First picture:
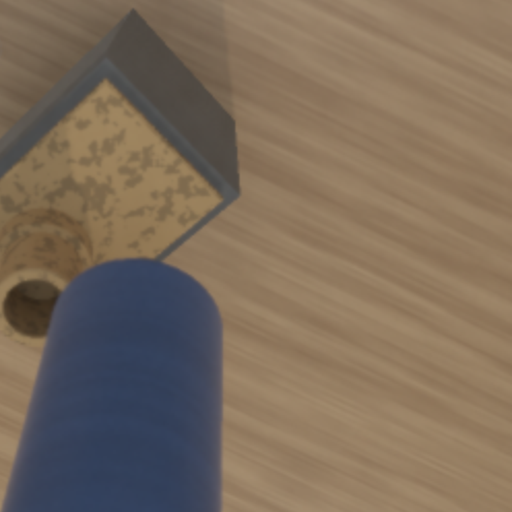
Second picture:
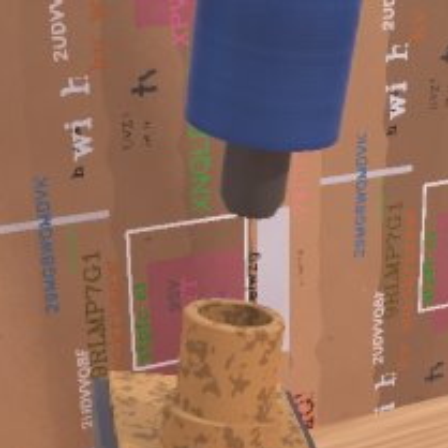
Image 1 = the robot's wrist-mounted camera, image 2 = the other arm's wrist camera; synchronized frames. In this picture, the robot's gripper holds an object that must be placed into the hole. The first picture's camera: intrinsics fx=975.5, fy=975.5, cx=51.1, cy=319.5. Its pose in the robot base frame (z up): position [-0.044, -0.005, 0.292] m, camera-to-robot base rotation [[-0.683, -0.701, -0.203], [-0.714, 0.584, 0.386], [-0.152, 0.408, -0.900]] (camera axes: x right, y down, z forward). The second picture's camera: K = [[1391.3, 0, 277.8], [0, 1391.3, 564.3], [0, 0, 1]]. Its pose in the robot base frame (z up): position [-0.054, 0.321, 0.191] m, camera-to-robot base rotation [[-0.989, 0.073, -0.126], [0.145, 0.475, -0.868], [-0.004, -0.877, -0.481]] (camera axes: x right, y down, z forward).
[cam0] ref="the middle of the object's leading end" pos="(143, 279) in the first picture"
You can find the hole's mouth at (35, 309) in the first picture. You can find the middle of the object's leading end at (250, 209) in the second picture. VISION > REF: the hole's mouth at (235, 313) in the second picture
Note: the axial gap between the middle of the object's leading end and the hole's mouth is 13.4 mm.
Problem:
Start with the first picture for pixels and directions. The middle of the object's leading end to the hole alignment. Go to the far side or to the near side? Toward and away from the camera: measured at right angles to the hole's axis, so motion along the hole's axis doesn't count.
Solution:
far side

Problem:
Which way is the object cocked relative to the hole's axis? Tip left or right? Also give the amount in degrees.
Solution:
5 degrees right

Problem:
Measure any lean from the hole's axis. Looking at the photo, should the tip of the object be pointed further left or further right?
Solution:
It should be pointed further left.

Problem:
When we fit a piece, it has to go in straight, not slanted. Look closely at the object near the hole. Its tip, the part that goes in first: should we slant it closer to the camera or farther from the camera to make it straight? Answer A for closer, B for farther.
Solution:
B

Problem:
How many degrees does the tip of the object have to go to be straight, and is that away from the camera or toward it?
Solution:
5°, away from the camera
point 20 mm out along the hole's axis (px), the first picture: (28, 360)
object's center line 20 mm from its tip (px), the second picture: (264, 108)
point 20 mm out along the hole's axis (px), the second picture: (248, 205)
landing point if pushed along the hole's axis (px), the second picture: (241, 275)
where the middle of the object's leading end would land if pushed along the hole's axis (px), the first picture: (141, 248)

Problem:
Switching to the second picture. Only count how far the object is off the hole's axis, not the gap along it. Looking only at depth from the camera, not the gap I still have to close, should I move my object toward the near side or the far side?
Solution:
Toward the near side.

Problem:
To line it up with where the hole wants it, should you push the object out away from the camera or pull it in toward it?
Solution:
Pull in
